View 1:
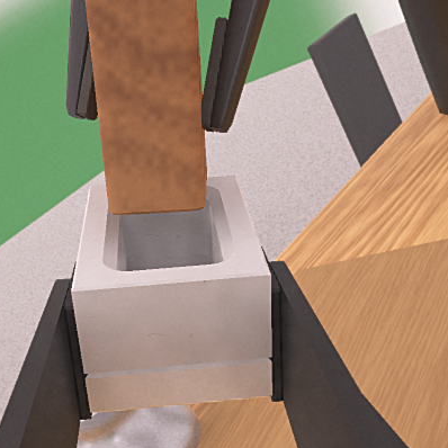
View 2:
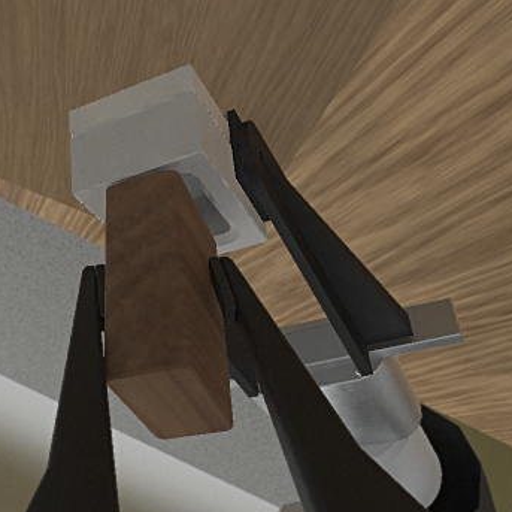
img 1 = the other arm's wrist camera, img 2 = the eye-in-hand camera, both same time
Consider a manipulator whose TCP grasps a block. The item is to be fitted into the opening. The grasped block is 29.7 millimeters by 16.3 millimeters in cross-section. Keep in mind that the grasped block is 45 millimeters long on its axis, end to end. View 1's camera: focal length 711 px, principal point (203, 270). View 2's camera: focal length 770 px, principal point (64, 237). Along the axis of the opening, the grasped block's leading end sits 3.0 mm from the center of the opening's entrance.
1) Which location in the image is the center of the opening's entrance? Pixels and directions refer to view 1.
(166, 222)
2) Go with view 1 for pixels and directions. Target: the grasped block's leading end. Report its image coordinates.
(162, 191)
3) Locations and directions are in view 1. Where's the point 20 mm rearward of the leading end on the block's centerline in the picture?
(153, 79)
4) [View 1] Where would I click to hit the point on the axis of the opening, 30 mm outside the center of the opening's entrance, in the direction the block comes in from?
(151, 47)
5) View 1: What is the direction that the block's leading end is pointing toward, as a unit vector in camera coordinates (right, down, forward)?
[0.06, 0.94, 0.35]
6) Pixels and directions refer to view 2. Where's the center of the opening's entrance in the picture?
(176, 219)
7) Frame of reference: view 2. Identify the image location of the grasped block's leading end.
(163, 217)
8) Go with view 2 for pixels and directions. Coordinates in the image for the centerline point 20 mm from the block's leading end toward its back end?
(166, 294)
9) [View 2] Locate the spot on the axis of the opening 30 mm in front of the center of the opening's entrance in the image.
(190, 342)
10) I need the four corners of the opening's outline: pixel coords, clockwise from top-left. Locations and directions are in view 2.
(111, 199), (185, 175), (235, 237), (168, 256)
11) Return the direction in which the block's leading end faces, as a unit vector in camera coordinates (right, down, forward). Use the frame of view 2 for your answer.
[0.04, -0.80, 0.59]
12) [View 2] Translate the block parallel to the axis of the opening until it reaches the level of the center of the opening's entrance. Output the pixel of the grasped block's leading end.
(161, 205)
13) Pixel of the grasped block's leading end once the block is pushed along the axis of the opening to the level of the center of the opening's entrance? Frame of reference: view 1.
(163, 207)
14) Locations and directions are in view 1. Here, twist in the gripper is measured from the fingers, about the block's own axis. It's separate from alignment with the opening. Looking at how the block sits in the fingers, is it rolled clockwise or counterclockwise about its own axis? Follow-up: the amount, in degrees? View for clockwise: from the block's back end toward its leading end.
22° counterclockwise
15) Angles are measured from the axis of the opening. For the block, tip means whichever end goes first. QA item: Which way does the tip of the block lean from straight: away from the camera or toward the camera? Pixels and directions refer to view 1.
The tip leans 7° toward the camera.
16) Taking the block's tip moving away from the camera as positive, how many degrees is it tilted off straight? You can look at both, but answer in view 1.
-7°
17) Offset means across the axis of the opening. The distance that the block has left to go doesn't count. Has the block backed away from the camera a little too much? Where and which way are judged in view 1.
Yes
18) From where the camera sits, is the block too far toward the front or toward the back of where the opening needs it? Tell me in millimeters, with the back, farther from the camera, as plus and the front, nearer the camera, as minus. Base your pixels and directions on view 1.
+7.3 mm
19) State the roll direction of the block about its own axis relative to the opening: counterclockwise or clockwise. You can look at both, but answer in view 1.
clockwise
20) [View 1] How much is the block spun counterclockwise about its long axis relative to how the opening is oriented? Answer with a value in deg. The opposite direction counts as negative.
-5
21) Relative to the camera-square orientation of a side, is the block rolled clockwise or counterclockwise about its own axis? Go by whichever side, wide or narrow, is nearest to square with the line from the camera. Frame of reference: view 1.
clockwise
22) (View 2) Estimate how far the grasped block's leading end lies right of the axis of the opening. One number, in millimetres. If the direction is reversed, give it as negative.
-2.8
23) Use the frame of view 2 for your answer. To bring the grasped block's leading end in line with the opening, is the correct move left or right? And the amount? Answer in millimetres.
2.8 mm right
